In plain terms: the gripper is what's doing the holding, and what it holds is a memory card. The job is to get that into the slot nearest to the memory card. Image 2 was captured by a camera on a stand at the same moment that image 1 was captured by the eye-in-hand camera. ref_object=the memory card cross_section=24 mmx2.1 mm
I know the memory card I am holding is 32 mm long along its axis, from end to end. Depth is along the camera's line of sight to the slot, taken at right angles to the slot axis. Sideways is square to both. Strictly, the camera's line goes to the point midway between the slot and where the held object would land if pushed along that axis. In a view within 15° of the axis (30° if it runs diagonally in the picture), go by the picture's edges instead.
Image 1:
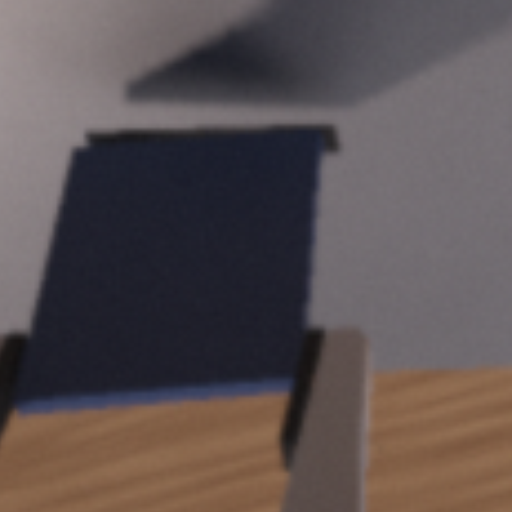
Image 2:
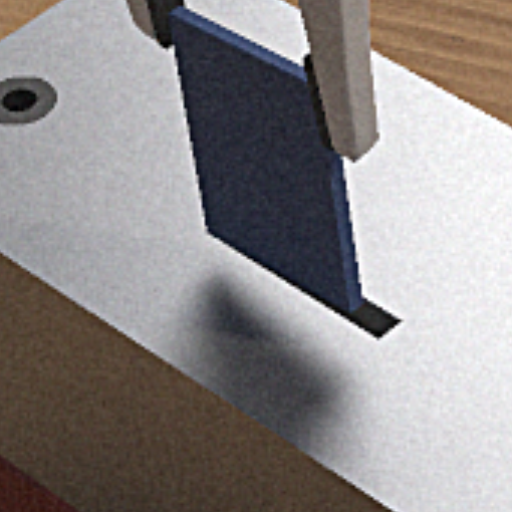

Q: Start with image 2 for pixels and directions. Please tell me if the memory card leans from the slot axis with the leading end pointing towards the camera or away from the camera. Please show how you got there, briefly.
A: Leading end at (284, 269)
30 mm back along its center line: (249, 59)
If it were straight, that would be at (264, 71)
The difference has a component of 14.0 px away from the camera
At about 5.84 px/mm, that's 14.0 / 5.84 = 2.4 mm
Its rear end leans asin(2.4 / 30) = 5° that way, so its leading end points towards the camera
=> Towards
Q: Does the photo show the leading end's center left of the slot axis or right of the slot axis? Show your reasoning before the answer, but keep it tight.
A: Leading end at (284, 269), slot at (309, 280)
Gap along the axis ≈ 4.3 mm
Pushed straight in, it lands at (286, 295)
Its miss has a component of 24.3 px left
Scale that way ≈ 8.57 px/mm
Offset = 24.3 / 8.57 = 2.8 mm
=> Left
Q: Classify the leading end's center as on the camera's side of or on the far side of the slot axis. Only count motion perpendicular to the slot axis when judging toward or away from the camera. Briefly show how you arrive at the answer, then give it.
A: Image 2: leading end at (284, 269), slot at (309, 280)
Image 1: leading end at (199, 144), slot at (211, 142)
Let g be the gap along the axis, d the offset away from image 2's camera, and s the offset to the right in image 2
s ≈ -2.8 mm
In image 2 it looks 1.5 mm out along the axis: 0.72 g + 0.69 d = 1.5
In image 1 it looks -1.1 mm across the axis (right is positive): 0.94 d - 0.33 s = -1.1
Solving: g = 4.1 mm, d = -2.2 mm
=> Camera's side
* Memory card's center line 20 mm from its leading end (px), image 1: (175, 293)
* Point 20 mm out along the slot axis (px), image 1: (169, 285)
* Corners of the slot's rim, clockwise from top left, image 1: (82, 132), (334, 125), (339, 152), (91, 159)
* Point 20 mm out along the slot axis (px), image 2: (298, 152)
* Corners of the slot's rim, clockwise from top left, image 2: (221, 240), (243, 224), (400, 320), (378, 338)
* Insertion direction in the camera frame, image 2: [0.03, 0.76, 0.65]
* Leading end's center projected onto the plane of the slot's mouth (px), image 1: (207, 115)
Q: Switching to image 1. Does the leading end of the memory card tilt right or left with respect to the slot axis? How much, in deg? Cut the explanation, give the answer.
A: 5 deg left
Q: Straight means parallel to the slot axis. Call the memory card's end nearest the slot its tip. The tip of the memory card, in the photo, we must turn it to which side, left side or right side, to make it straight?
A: right
